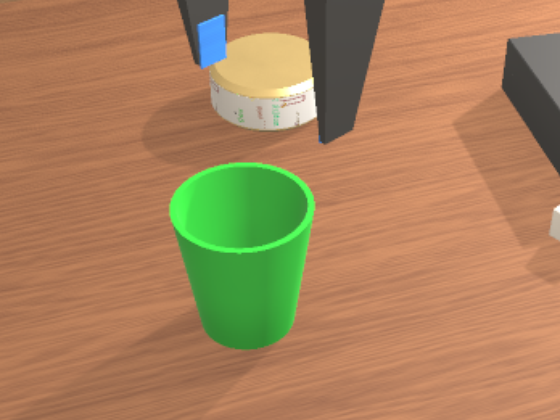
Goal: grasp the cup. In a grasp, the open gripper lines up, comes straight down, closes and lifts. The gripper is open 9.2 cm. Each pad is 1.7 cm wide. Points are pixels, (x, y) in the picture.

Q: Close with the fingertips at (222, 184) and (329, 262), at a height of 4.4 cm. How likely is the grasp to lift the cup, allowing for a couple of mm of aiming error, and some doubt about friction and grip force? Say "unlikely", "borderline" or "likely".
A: borderline
